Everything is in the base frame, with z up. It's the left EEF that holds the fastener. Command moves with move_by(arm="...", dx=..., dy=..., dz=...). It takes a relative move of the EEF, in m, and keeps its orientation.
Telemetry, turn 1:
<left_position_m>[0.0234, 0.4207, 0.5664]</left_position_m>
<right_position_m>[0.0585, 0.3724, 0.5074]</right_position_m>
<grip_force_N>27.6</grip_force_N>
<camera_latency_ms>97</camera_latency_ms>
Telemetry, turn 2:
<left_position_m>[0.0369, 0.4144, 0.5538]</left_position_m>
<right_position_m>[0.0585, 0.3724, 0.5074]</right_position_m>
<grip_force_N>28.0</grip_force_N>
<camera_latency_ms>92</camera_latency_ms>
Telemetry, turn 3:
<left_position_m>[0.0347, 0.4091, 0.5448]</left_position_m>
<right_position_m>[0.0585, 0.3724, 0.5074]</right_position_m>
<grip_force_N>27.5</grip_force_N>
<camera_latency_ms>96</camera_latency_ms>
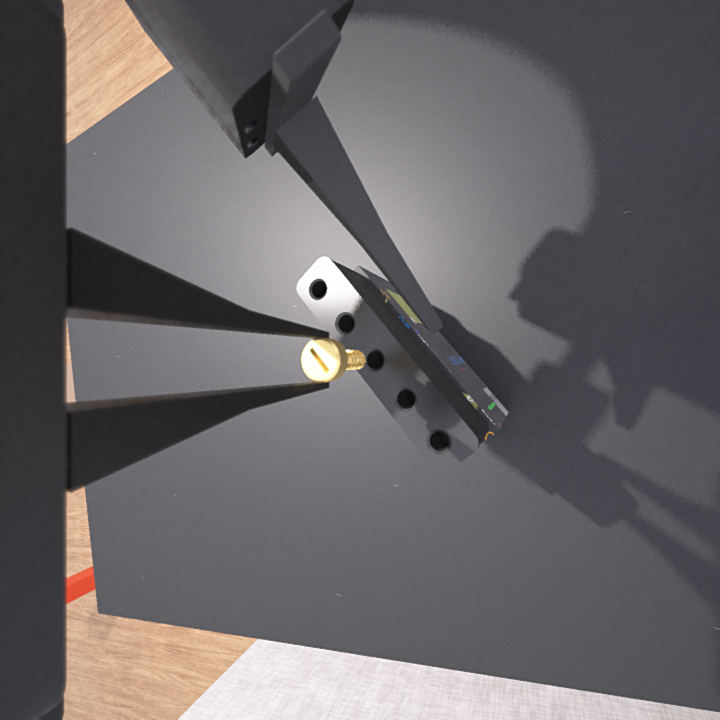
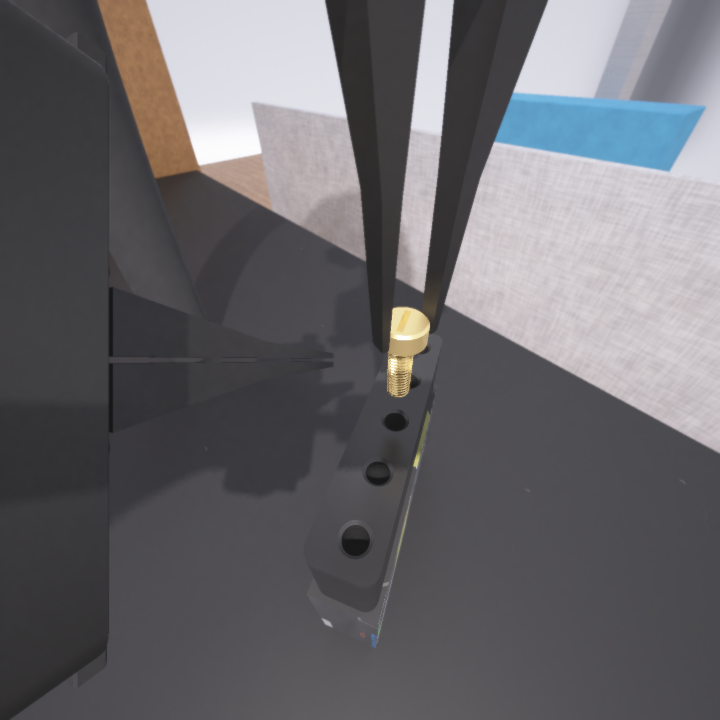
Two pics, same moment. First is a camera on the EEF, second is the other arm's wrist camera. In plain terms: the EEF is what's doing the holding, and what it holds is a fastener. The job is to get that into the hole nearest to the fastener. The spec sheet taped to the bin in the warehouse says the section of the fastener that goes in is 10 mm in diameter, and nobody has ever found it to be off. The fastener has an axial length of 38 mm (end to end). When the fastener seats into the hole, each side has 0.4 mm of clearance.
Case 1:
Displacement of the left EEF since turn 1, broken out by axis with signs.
[0.0113, -0.0116, -0.0216]
